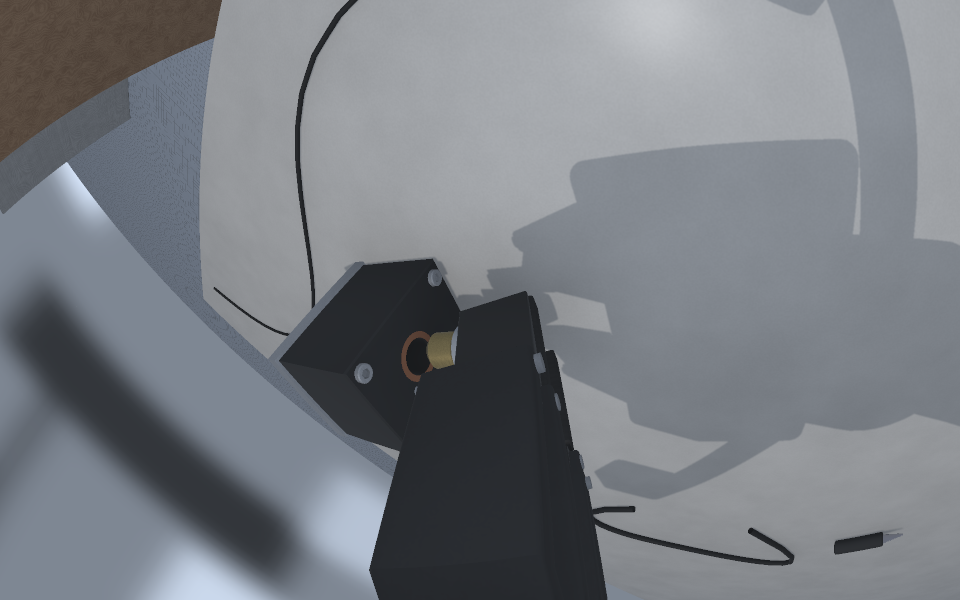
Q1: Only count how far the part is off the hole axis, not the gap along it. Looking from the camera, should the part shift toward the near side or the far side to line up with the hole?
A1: Near side

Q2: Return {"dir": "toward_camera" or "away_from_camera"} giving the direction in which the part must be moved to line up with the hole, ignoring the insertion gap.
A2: {"dir": "toward_camera"}

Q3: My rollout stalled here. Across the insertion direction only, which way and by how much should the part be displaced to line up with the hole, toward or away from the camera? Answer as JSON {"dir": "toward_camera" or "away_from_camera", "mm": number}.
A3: {"dir": "toward_camera", "mm": 6.3}

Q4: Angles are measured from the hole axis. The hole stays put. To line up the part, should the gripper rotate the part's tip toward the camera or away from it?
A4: Rotate the tip 5° away from the camera.

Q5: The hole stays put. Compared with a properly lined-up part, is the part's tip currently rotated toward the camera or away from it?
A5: The tip is rotated 5° toward the camera.

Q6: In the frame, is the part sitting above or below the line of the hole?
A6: Above

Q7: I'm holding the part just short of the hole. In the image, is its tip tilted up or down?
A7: Down

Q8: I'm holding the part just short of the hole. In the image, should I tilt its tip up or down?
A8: Up

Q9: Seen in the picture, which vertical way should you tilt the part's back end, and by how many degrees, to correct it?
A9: Down, 6°
